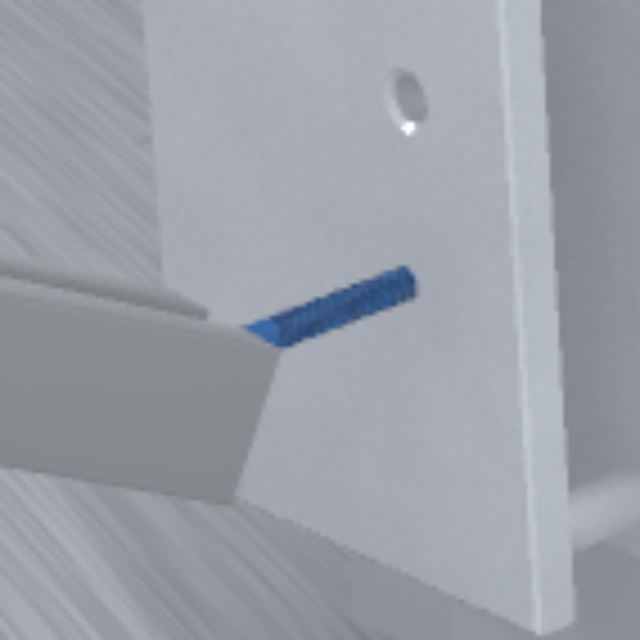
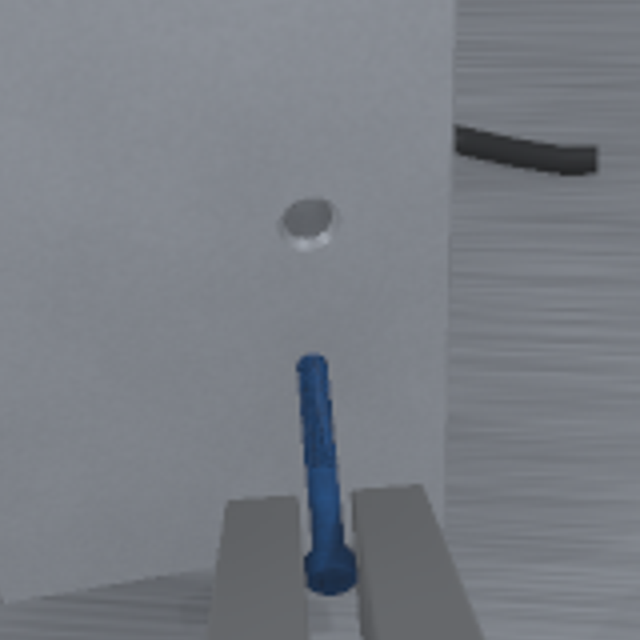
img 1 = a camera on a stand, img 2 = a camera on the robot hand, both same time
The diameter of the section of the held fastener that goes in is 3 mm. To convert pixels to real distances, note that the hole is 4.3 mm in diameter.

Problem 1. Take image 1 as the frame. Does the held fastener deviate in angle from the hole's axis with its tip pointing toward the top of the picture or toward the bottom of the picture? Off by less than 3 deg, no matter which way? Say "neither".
neither
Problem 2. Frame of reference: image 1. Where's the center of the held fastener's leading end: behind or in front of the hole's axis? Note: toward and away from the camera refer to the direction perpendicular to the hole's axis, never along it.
Behind
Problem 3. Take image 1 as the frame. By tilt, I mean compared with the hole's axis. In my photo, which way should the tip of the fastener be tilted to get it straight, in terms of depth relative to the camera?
Away from the camera
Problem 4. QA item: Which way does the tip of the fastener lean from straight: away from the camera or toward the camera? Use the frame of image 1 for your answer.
The tip leans 7.4° toward the camera.
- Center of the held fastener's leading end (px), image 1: (408, 281)
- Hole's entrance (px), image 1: (405, 100)
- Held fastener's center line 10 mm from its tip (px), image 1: (309, 320)
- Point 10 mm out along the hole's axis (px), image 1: (312, 132)
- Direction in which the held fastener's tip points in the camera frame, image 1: [0.81, -0.23, 0.54]
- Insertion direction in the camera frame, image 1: [0.75, -0.18, 0.64]
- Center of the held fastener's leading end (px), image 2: (311, 363)
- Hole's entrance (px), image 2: (309, 224)
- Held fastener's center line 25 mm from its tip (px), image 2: (331, 576)
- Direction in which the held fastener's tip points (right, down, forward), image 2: [-0.05, -0.83, 0.55]
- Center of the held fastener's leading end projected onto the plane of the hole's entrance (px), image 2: (311, 361)
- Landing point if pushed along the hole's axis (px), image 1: (411, 280)
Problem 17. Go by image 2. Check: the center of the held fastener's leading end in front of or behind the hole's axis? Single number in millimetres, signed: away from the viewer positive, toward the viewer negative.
16
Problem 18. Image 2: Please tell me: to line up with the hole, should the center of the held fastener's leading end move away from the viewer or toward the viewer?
Toward
